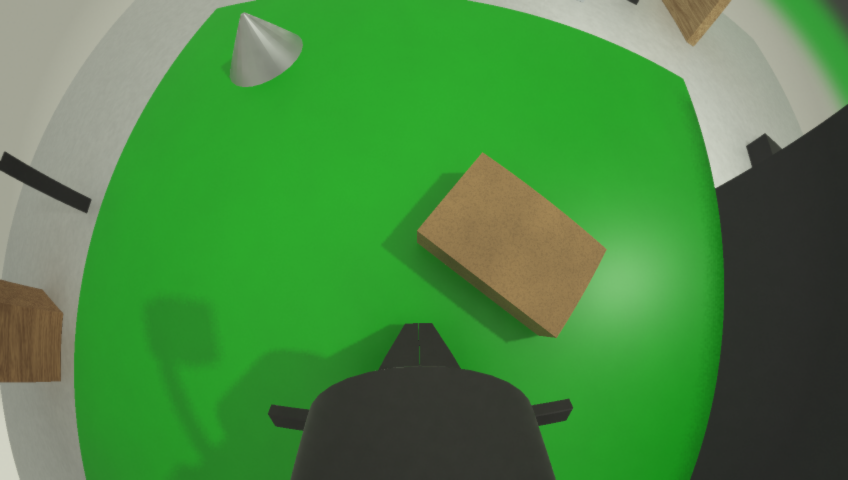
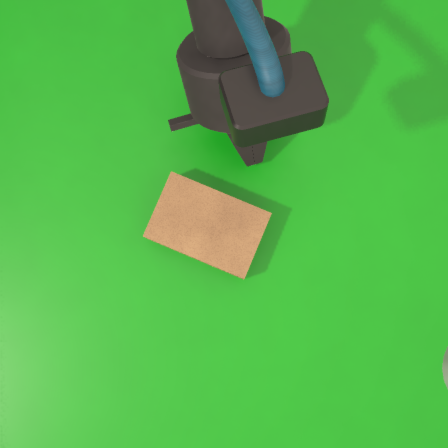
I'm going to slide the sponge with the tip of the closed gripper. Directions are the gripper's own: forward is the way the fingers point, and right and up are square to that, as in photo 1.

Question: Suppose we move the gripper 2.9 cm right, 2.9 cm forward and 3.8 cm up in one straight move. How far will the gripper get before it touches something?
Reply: About 3.2 cm

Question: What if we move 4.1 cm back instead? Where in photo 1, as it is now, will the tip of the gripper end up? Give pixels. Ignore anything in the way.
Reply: (419, 385)
